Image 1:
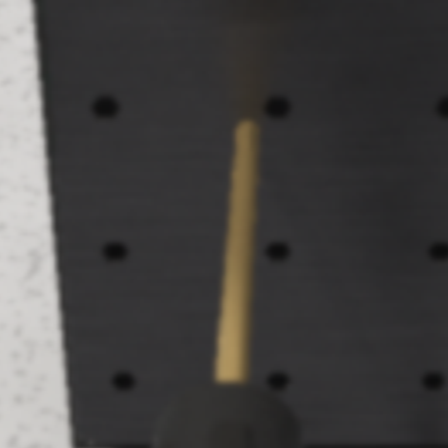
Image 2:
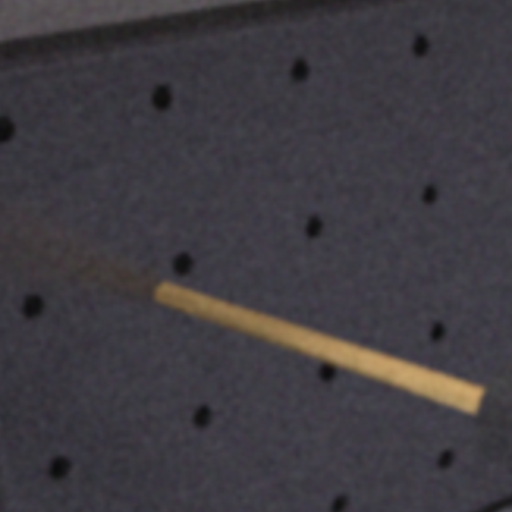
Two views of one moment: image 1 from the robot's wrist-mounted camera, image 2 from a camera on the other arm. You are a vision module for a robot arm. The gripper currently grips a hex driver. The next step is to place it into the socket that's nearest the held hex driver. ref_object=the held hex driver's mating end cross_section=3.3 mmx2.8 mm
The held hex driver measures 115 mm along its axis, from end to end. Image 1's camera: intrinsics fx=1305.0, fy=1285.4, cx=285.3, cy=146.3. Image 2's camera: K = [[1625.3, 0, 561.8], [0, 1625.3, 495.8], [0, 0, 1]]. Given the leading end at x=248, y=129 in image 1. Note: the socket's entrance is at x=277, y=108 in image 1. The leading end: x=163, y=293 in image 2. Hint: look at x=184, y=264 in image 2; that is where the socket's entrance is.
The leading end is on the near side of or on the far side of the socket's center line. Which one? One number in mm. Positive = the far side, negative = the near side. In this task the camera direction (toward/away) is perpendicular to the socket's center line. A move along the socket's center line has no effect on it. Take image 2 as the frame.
-2.1
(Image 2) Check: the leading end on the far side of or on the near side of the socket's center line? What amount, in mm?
2.1 mm to the near side
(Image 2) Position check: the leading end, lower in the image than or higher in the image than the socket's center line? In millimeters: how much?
4.9 mm lower
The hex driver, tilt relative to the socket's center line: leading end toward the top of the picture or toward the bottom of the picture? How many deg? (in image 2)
0 degrees
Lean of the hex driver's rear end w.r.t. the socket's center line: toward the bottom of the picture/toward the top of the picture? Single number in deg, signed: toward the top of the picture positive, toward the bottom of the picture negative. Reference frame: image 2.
0
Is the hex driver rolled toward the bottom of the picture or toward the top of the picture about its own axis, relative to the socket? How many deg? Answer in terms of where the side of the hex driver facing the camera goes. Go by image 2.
Hard to tell from this view: somewhere between 7 degrees down and 43 degrees down. A closer look or another angle would help.
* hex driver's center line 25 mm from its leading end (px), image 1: x=243, y=210
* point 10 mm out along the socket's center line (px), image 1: x=277, y=137
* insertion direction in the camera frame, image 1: [0.00, -0.43, 0.90]
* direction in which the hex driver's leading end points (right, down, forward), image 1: [0.00, -0.43, 0.90]
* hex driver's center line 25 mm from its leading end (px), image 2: x=270, y=330
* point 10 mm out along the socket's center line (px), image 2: x=225, y=277
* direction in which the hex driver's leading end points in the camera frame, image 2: [-0.73, -0.28, 0.62]
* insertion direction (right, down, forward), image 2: [-0.73, -0.28, 0.62]
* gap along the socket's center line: 0.2 mm
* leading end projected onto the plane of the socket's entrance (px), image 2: x=162, y=293
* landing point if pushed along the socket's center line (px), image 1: x=248, y=129
